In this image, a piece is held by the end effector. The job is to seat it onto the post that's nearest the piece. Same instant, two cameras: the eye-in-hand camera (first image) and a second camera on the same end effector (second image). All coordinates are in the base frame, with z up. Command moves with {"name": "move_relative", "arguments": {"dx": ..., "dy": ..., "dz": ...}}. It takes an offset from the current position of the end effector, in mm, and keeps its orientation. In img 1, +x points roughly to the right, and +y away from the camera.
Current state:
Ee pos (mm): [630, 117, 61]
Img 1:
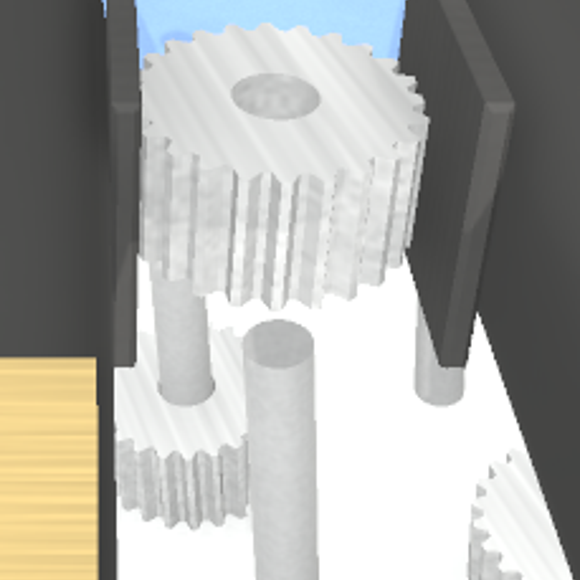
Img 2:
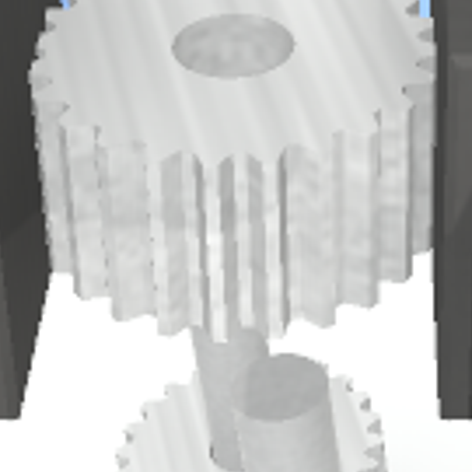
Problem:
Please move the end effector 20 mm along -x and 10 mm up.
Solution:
{"name": "move_relative", "arguments": {"dx": -20, "dy": 0, "dz": 10}}
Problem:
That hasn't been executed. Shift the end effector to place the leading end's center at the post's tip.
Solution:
{"name": "move_relative", "arguments": {"dx": 1, "dy": 0, "dz": -13}}
